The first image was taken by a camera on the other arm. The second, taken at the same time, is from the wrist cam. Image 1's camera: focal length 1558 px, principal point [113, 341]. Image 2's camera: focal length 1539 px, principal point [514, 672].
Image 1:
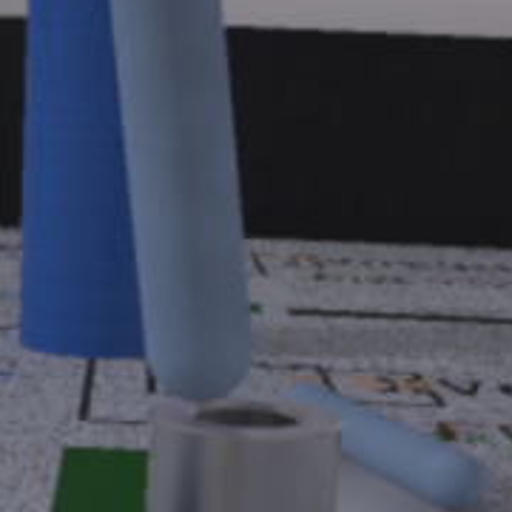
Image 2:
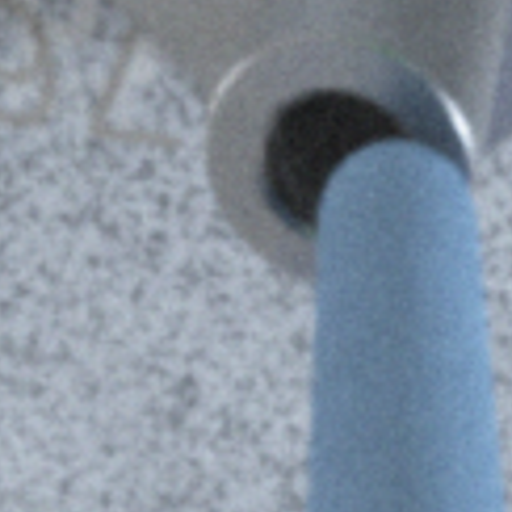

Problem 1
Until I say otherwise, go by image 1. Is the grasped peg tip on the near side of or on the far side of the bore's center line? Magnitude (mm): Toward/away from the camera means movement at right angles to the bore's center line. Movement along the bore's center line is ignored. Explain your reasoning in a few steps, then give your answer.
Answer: Image 1: tip at [204, 400], bore at [246, 413]
Image 2: tip at [397, 185], bore at [338, 172]
Let g be the gap along the axis, d the offset away from image 1's camera, and s the offset to the right in image 1
s ≈ -6.4 mm
In image 1 it looks 1.7 mm out along the axis: 0.98 g + 0.22 d = 1.7
In image 2 it looks -0.9 mm out along the axis: 0.5 g + 0.85 d + 0.19 s = -0.9
Solving: g = 1.9 mm, d = -0.7 mm
So: 0.7 mm to the near side
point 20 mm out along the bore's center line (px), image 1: [254, 283]
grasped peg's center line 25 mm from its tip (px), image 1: [188, 236]
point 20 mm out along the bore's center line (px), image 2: [305, 273]
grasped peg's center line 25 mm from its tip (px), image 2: [401, 321]
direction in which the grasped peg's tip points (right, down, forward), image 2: [-0.07, -0.72, 0.69]
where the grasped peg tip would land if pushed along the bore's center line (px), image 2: [399, 176]
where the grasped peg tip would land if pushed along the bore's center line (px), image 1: [203, 412]
